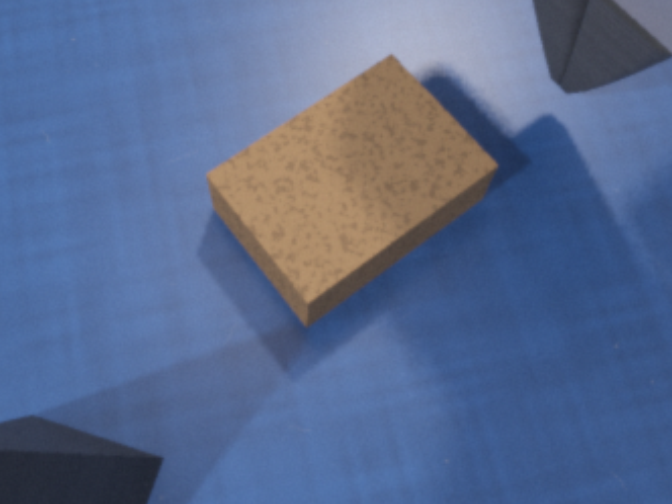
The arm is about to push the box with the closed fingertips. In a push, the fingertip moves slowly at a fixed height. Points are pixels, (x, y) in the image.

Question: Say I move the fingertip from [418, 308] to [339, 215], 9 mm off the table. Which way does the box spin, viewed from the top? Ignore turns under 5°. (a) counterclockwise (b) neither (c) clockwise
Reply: c
